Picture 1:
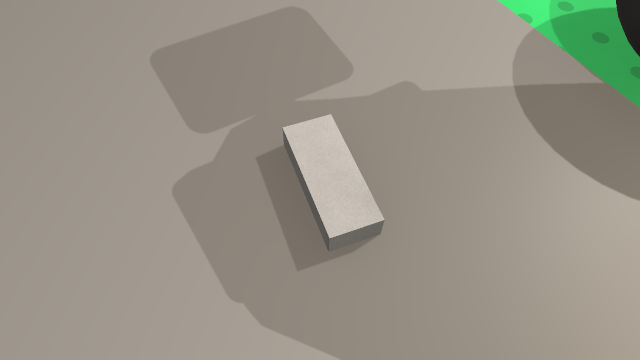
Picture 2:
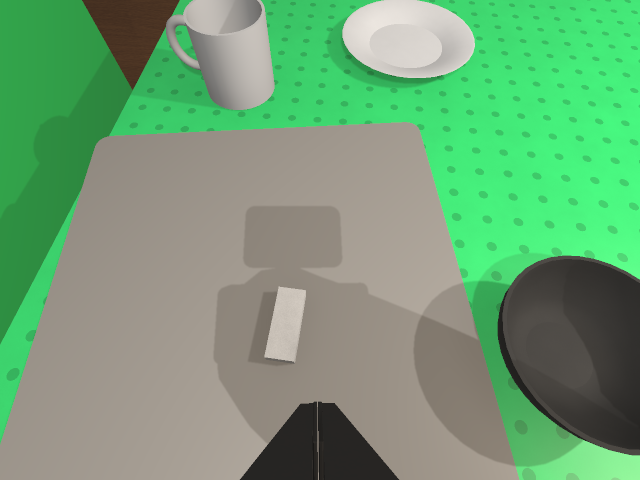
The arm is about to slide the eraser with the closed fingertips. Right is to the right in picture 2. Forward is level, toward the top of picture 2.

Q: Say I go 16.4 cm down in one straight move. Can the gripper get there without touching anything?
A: Yes
